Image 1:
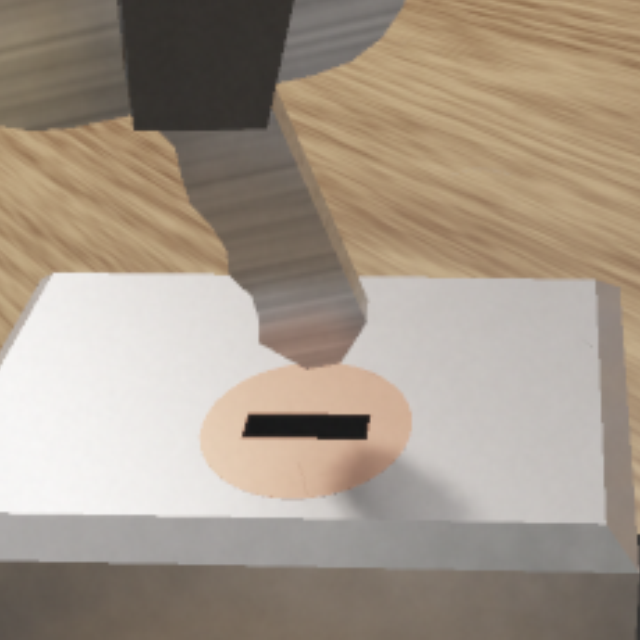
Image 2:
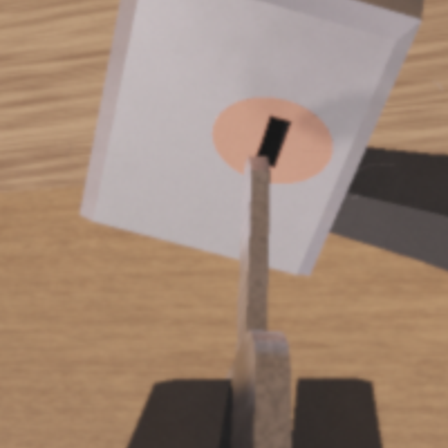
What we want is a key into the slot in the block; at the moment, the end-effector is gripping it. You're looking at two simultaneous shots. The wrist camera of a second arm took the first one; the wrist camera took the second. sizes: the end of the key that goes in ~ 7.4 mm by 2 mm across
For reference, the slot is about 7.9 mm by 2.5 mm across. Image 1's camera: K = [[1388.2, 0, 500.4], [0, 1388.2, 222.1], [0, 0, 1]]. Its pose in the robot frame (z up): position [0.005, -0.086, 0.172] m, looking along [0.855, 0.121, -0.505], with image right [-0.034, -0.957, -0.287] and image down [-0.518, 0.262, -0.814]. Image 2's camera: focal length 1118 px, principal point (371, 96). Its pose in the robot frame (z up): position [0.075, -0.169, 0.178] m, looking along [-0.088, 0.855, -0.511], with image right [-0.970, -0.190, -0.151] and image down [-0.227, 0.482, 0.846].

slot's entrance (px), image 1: (306, 426)
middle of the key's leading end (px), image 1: (324, 354)
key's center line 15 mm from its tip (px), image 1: (239, 176)
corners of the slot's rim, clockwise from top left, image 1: (248, 413), (371, 415), (366, 440), (241, 438)
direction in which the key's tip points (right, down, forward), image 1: [0.24, 0.72, 0.65]
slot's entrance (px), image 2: (272, 141)
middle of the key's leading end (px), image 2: (255, 161)
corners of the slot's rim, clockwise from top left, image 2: (270, 114), (292, 120), (275, 168), (253, 162)
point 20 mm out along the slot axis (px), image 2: (240, 287)
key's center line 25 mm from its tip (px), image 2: (248, 395)
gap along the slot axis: 4.7 mm
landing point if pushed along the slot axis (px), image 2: (263, 130)
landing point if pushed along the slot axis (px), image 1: (330, 413)

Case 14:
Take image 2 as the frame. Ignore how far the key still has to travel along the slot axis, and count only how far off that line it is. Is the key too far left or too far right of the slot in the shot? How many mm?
Left, 1.3 mm

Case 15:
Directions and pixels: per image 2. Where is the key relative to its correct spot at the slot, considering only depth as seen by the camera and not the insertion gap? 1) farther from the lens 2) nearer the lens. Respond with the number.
2

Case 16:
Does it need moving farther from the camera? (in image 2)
Yes.

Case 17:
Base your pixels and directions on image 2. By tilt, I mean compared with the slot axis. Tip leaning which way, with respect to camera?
Toward the camera.

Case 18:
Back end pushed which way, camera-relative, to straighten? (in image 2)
Toward the camera.

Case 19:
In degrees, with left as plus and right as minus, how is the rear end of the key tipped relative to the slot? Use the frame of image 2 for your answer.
-10°
